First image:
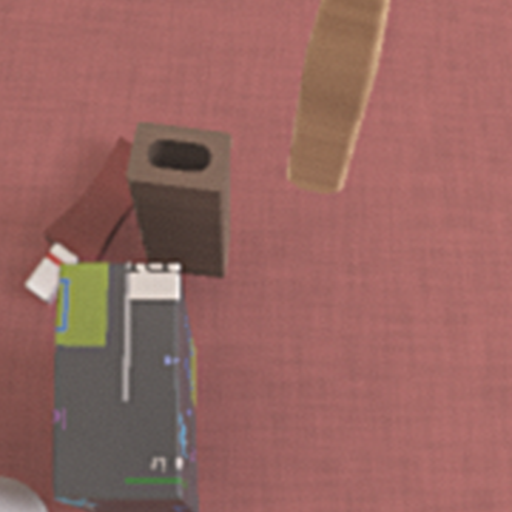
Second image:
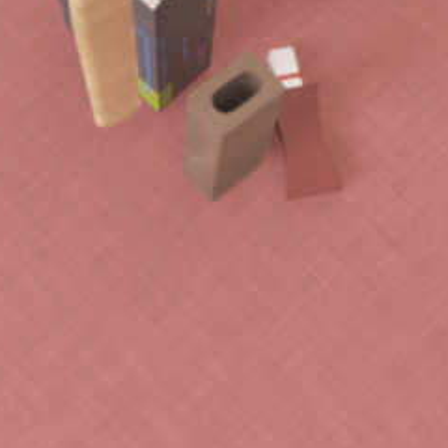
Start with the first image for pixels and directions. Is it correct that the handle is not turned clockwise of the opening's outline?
No
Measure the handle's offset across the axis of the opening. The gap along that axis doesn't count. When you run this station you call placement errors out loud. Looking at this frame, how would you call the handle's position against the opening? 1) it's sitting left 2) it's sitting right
2
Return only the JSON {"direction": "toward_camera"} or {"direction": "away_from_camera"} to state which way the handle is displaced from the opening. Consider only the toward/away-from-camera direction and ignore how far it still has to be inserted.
{"direction": "toward_camera"}
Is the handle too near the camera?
Yes
